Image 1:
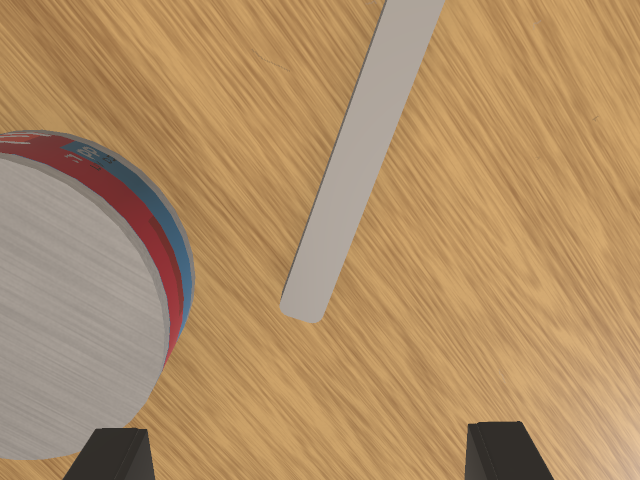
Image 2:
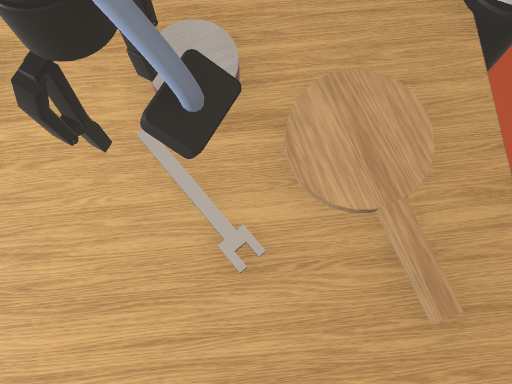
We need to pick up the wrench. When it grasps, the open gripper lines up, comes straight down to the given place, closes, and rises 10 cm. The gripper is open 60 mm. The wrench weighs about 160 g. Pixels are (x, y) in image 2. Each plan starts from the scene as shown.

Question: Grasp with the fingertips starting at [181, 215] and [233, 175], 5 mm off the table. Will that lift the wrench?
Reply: Yes

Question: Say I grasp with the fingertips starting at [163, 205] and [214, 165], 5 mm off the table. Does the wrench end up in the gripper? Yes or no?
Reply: Yes

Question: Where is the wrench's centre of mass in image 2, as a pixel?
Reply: [201, 200]

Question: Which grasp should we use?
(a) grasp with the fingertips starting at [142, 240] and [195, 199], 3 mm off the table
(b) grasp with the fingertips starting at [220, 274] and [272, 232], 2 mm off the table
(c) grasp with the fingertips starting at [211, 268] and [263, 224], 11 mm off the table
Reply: (b)

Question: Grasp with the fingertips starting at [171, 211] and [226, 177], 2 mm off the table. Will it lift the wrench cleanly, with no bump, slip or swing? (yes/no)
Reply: yes

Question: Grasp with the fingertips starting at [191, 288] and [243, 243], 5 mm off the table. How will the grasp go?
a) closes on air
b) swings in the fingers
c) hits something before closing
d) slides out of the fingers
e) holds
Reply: c
